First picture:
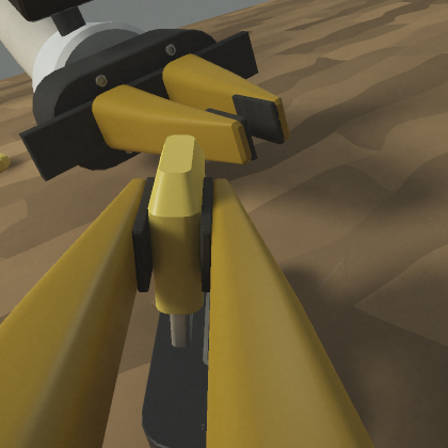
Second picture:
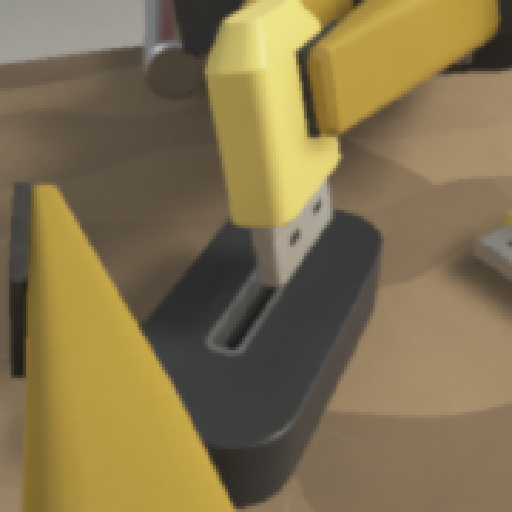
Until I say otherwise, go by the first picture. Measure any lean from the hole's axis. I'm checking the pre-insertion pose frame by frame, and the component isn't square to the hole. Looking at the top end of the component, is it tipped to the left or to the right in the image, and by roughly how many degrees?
To the right, about 10.4°

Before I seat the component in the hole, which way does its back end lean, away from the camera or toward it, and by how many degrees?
Toward the camera, by 6.3 degrees.

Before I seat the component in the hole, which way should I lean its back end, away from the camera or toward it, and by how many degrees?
Away from the camera, by 6.3 degrees.

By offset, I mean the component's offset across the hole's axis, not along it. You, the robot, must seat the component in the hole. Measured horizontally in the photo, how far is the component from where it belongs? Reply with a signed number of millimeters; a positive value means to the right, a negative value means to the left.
-6.8 mm

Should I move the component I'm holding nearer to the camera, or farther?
I should move it farther.

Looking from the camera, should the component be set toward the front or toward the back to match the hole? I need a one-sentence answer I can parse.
It should be set toward the back.
